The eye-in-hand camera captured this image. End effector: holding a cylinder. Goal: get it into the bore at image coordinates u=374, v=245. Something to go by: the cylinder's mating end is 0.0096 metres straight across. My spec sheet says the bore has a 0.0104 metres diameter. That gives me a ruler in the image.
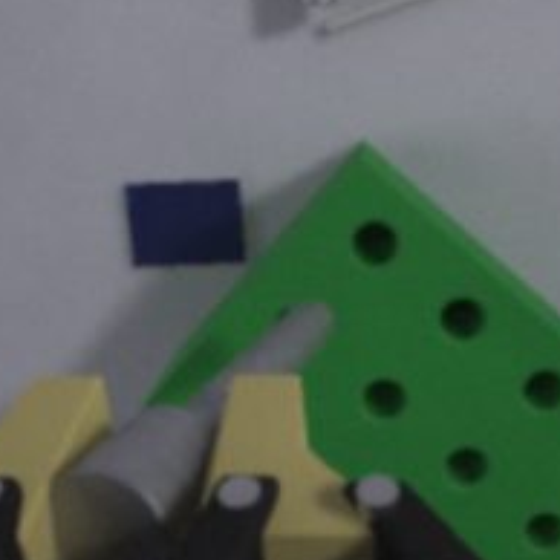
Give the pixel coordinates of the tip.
(311, 321)
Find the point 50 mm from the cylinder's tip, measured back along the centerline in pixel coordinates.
(202, 434)
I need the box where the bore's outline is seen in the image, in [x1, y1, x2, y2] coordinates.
[351, 223, 397, 267]
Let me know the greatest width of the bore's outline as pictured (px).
46 px
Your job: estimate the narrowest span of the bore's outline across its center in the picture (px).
44 px
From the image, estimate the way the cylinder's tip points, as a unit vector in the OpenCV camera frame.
[0.25, -0.24, 0.94]
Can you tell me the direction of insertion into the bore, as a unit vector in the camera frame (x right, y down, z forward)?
[0.00, -0.25, 0.97]
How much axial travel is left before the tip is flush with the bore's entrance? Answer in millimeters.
Unclear from nearly end-on: about 9 to 27 mm. A look from the side would settle it.
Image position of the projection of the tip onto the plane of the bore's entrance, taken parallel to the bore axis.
(317, 294)
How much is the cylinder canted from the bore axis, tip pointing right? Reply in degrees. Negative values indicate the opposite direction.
14.5
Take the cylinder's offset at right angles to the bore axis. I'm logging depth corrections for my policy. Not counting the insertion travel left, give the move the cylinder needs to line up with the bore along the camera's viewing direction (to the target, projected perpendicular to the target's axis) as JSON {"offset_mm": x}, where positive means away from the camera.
{"offset_mm": -12.8}
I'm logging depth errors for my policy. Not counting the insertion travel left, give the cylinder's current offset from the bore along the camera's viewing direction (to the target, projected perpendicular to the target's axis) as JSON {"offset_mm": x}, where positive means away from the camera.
{"offset_mm": 12.8}
